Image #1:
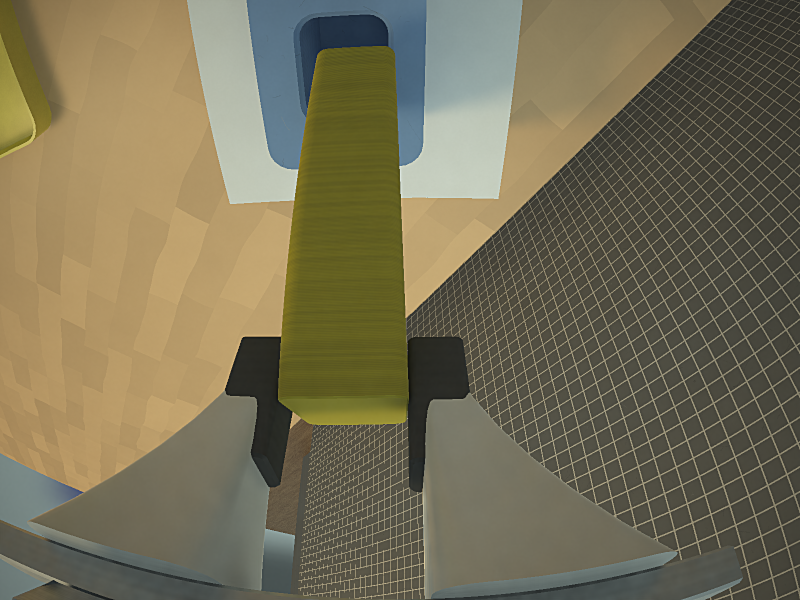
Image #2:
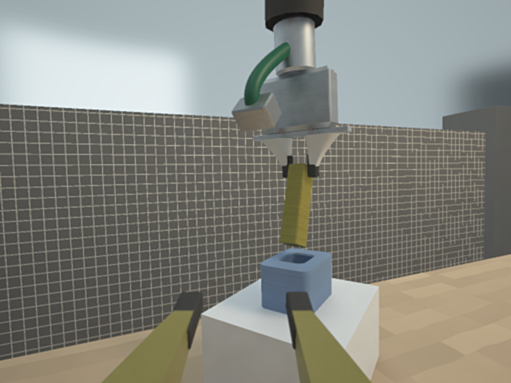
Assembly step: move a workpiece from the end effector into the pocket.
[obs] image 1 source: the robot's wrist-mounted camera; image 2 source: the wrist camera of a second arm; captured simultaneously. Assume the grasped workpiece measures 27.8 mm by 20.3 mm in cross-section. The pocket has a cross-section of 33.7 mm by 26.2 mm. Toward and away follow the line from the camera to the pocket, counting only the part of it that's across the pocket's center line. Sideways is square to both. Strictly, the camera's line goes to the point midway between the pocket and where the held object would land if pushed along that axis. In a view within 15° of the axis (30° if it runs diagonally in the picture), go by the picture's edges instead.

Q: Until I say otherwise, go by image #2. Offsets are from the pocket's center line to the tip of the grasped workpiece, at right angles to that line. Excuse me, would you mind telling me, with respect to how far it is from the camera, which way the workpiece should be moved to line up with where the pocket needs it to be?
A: Nearer the camera

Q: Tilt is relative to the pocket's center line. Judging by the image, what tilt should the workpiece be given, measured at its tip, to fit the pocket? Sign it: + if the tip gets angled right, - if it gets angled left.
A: 7°

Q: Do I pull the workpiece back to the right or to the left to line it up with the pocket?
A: right

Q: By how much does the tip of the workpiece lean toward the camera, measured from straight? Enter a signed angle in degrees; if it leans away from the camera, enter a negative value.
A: 19°

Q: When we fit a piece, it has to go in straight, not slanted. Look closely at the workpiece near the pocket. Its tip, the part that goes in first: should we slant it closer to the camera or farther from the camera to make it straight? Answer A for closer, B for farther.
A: B
